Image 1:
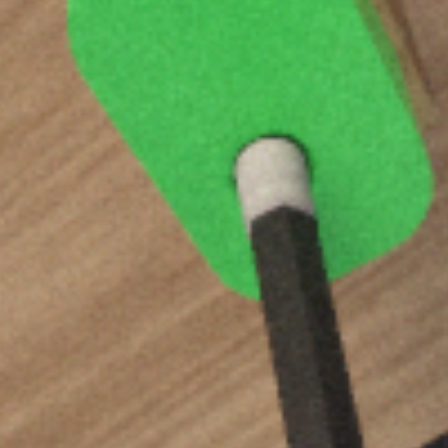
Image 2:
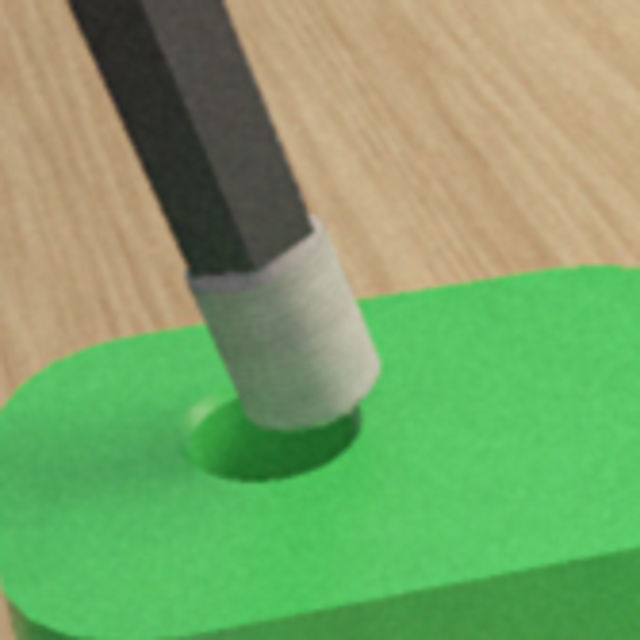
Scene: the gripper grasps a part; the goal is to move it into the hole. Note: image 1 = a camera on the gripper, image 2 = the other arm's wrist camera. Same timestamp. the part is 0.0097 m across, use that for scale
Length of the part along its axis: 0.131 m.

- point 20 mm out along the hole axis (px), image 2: (232, 173)
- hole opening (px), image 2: (270, 427)

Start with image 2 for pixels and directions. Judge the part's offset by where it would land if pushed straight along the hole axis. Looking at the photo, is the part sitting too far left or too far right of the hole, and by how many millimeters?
Too far right, 3.4 mm

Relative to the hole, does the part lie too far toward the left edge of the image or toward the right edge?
It lies too far toward the right edge.
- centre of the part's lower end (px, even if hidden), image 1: (269, 163)
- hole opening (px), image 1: (274, 177)
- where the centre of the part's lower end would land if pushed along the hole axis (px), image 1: (267, 154)
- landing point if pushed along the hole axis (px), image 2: (320, 425)
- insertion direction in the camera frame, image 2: [0.00, 0.83, 0.56]
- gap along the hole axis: 2.4 mm
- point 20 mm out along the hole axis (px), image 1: (286, 255)
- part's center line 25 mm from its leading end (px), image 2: (181, 78)
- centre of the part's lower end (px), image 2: (316, 396)
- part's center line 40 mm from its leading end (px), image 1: (313, 388)

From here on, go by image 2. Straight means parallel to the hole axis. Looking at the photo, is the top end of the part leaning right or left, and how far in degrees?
Left, 13°

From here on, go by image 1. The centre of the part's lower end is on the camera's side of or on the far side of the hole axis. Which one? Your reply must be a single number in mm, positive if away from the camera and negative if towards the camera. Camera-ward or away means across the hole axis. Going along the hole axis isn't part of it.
-3.4

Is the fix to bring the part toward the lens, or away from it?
Away from the lens, 3.4 mm.
